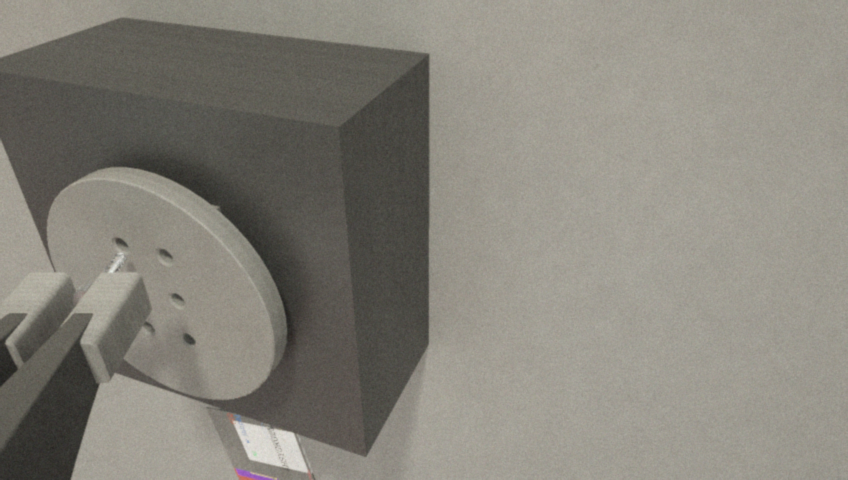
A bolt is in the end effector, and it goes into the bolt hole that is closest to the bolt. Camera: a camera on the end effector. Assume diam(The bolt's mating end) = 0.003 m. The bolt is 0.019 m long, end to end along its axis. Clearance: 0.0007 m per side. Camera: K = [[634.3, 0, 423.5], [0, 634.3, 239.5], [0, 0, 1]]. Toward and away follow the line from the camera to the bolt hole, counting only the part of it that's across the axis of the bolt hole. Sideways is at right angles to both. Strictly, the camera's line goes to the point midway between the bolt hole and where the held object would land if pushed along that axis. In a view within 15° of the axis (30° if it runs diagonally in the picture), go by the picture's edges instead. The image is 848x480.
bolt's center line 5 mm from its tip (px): (113, 267)
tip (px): (121, 256)
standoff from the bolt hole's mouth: 2.4 mm
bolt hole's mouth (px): (120, 246)
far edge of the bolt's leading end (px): (117, 259)
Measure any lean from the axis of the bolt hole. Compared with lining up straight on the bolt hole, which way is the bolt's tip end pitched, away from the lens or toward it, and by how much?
Away from the lens, 17.0°
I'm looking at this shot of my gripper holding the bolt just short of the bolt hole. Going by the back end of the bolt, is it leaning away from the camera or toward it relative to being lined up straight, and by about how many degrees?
Toward the camera, 17.0°
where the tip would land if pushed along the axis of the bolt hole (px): (127, 252)
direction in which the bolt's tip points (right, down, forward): [0.02, -0.54, 0.84]
